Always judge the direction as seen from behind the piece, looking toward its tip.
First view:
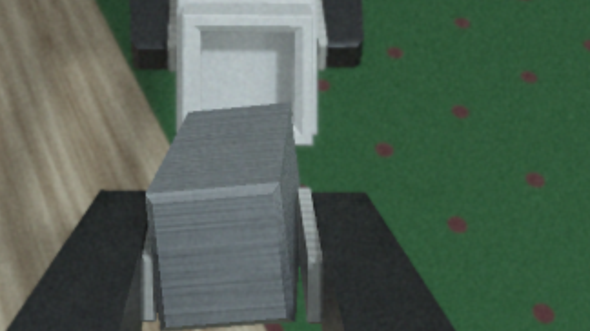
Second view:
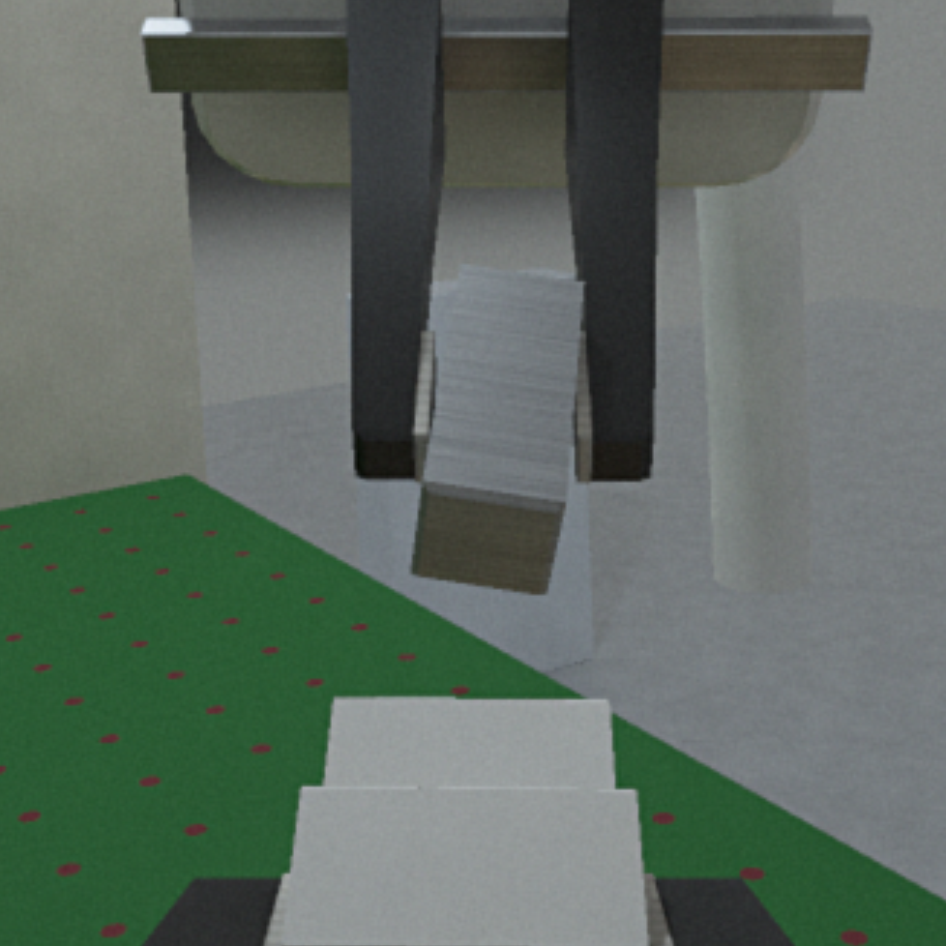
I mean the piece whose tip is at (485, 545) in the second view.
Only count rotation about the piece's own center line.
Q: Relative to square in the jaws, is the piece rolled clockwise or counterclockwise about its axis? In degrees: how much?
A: counterclockwise, 7 degrees
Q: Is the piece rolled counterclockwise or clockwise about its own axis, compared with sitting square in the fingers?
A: counterclockwise
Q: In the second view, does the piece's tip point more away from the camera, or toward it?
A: toward
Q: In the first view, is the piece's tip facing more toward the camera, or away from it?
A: away
